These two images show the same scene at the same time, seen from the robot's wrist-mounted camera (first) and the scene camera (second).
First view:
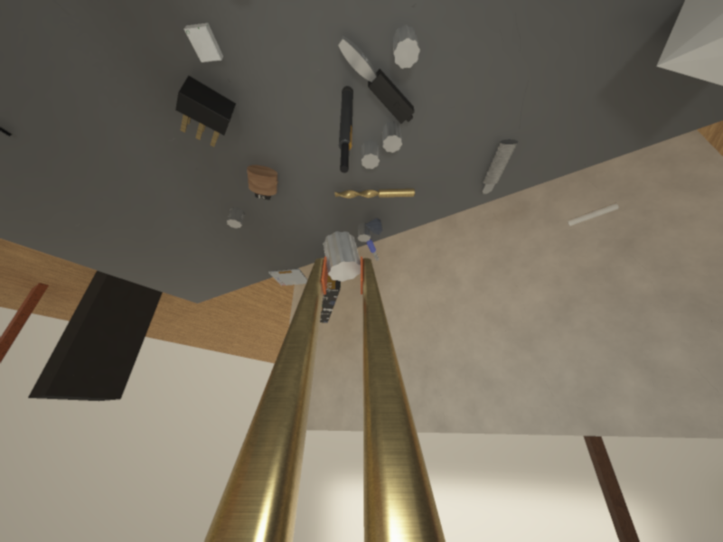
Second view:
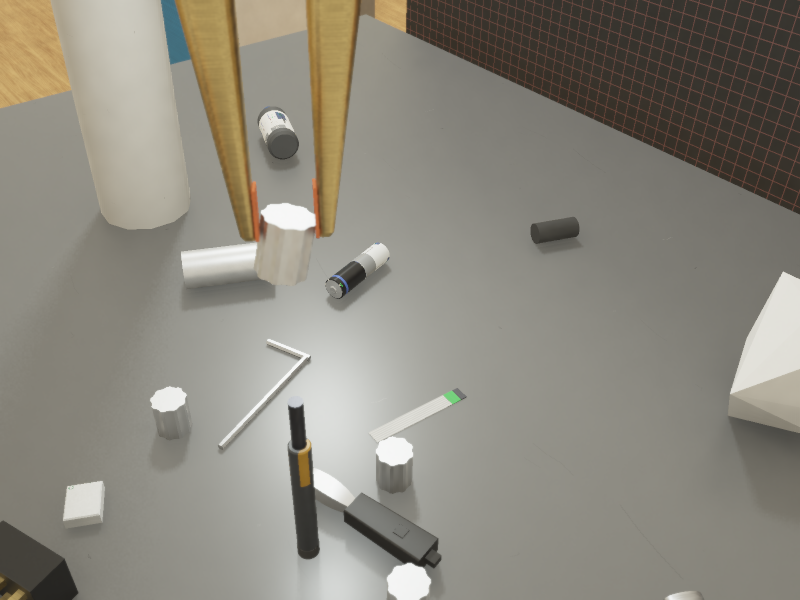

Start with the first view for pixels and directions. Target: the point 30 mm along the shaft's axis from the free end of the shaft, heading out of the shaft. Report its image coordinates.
(342, 202)

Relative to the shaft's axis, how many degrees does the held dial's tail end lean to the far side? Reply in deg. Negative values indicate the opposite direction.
-7

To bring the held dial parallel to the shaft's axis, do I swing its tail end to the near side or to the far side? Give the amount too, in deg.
far side, 7°

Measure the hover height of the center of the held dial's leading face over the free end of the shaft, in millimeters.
60.0 mm

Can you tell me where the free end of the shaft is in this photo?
(344, 169)

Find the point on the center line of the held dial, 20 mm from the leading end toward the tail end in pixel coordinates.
(344, 270)

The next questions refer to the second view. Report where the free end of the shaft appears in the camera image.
(295, 401)

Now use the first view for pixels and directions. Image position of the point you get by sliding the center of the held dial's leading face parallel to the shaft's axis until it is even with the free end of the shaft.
(342, 168)

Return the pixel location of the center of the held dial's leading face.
(338, 241)

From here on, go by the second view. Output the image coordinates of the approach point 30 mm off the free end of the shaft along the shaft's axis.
(290, 341)

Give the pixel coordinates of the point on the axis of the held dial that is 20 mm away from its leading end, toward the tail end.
(289, 218)

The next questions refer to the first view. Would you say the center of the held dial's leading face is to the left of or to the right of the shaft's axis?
left

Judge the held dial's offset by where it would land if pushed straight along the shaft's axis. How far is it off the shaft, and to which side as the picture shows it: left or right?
1.2 mm to the left

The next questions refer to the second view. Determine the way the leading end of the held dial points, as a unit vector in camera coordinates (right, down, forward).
[-0.21, 0.83, 0.51]

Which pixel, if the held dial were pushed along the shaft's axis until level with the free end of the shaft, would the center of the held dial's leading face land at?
(292, 400)

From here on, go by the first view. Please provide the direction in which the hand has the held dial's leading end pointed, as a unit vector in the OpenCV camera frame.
[-0.20, -0.81, 0.55]

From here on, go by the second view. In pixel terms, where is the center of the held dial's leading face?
(280, 272)

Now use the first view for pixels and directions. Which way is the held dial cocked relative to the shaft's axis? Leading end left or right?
left

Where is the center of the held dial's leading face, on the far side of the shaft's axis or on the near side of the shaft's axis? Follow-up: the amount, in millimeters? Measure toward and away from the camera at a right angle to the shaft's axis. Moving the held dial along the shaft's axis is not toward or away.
near side, 0.7 mm

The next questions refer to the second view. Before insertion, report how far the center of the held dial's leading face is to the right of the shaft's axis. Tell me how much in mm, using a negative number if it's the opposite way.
-1.1

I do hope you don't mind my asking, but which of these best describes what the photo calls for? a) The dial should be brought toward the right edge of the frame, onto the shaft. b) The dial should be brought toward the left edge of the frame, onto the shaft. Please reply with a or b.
a
